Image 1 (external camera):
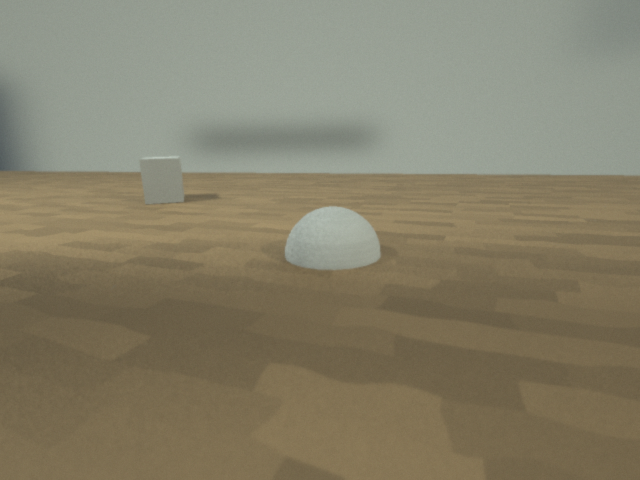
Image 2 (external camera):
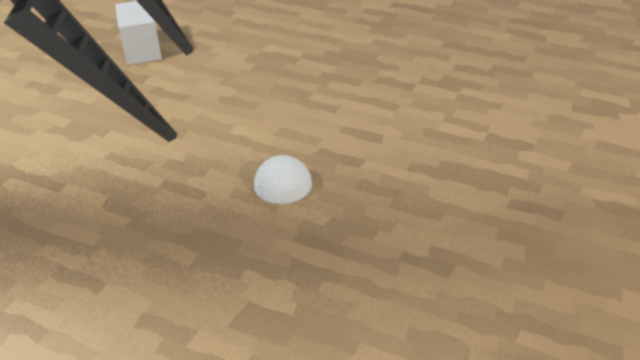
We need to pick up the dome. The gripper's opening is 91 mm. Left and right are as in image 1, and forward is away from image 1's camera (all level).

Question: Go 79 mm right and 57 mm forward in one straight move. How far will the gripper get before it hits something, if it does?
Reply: All the way
